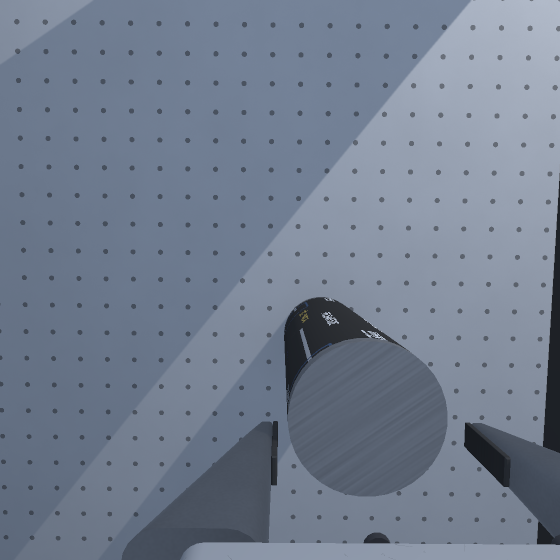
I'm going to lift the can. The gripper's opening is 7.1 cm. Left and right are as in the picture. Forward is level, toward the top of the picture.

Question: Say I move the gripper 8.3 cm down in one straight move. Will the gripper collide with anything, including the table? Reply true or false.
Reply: true
